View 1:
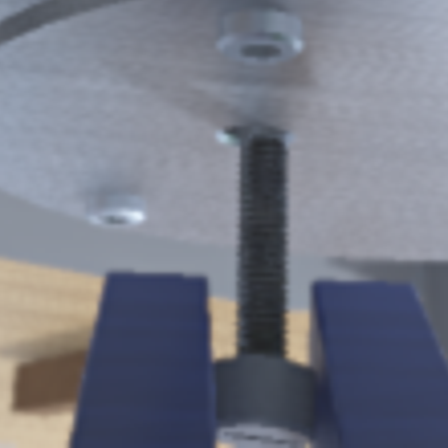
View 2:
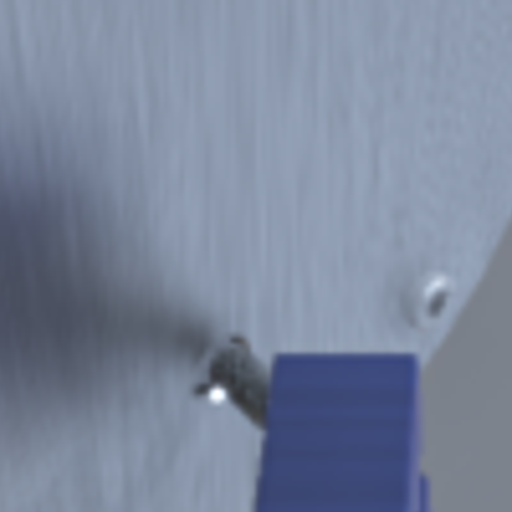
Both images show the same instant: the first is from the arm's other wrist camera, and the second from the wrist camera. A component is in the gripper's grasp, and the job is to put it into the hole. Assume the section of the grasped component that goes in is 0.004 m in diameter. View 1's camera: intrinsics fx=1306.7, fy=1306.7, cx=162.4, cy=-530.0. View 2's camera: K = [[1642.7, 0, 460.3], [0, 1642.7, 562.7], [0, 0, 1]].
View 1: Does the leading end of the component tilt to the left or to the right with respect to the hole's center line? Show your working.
Leading end at [264, 143]
10 mm back along its center line: [262, 286]
If it were straight, that would be at [266, 290]
The difference has a component of 4.3 px to the left
At about 13.54 px/mm, that's 4.3 / 13.54 = 0.3 mm
Its tail end leans asin(0.3 / 10) = 2° that way, so its leading end points to the right
Answer: right

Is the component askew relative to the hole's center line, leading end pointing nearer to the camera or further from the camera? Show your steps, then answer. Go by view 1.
Leading end at [264, 143]
10 mm back along its center line: [262, 286]
If it were straight, that would be at [266, 290]
The difference has a component of 2.9 px nearer to the camera
At about 2.55 px/mm, that's 2.9 / 2.55 = 1.1 mm
Its tail end leans asin(1.1 / 10) = 6° that way, so its leading end points further from the camera
Answer: further

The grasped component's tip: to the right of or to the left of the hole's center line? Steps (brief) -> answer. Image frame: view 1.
Leading end at [264, 143], hole at [255, 136]
Gap along the axis ≈ 0.4 mm
Pushed straight in, it lands at [264, 138]
Its miss has a component of 8.9 px to the right
Scale that way ≈ 12.62 px/mm
Offset = 8.9 / 12.62 = 0.7 mm
Answer: right
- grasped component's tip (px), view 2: [227, 361]
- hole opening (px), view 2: [221, 368]
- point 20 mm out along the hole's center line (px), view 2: [400, 504]
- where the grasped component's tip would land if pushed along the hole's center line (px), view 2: [223, 359]

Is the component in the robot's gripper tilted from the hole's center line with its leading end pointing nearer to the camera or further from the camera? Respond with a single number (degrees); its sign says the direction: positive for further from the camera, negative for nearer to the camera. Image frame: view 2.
0
